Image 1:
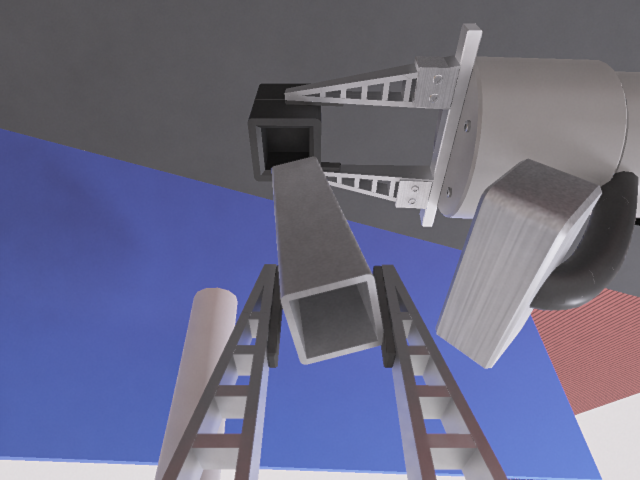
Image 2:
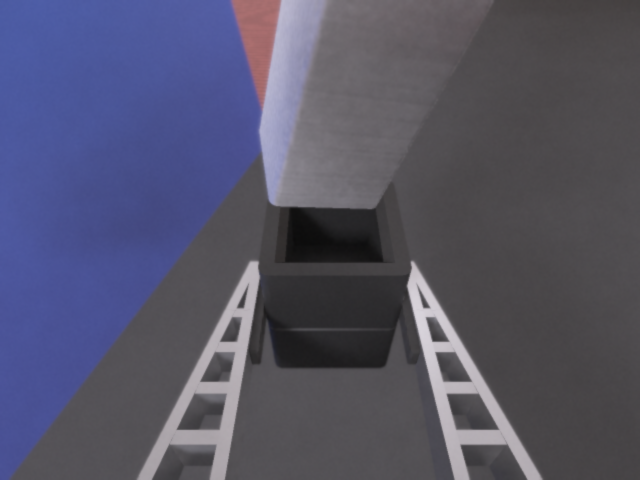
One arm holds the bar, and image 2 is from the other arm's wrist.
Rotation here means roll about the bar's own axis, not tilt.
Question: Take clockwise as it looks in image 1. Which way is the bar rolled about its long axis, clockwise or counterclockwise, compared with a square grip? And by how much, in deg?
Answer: Counterclockwise, 13°

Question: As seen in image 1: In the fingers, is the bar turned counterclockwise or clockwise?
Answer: Counterclockwise

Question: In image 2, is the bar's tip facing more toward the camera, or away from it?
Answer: Away

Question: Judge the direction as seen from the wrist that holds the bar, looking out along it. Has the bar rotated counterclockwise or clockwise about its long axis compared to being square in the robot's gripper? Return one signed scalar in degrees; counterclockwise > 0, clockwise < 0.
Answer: 13
